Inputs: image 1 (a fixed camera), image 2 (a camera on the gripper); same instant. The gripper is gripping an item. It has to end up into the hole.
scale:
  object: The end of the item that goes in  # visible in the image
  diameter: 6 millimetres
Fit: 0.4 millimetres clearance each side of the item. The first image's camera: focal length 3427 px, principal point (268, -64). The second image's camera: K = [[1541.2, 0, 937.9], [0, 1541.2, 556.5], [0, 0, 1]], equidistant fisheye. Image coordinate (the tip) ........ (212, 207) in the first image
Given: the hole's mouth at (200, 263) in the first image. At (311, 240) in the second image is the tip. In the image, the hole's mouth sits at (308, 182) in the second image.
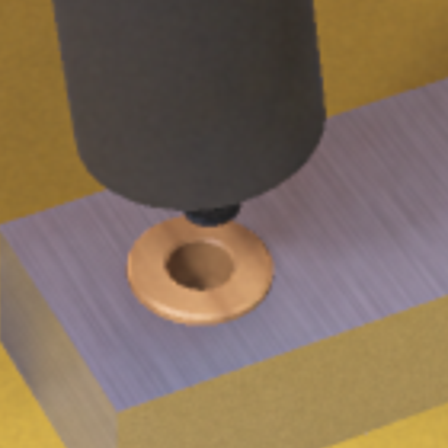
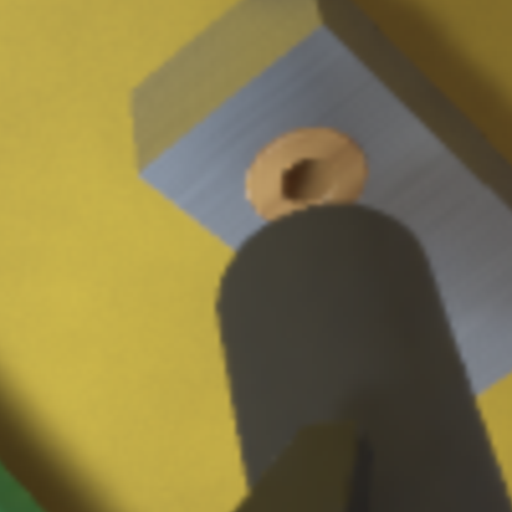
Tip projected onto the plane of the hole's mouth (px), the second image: (299, 191)
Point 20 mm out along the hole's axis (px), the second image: (336, 296)
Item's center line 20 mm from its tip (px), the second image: (336, 344)
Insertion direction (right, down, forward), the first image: [-0.04, 0.77, 0.64]
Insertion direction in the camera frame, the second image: [-0.42, -0.77, 0.48]

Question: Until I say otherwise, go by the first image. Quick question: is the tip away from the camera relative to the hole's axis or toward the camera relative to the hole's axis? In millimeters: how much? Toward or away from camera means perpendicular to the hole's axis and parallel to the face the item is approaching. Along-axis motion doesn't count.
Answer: 1.2 mm toward

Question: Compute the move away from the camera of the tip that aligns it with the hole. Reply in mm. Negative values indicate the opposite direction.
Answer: 1.2
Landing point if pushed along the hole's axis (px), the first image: (209, 272)
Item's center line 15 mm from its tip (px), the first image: (196, 94)
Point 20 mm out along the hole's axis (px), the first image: (207, 116)

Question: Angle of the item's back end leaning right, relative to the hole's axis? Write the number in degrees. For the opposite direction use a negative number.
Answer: -7.7

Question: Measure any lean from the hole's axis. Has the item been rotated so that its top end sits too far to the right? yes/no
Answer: no

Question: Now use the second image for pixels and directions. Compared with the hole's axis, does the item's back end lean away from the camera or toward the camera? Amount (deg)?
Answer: 7.7 degrees toward

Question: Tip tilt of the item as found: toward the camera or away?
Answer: As found, the tip is tilted 7.7° away from the camera.
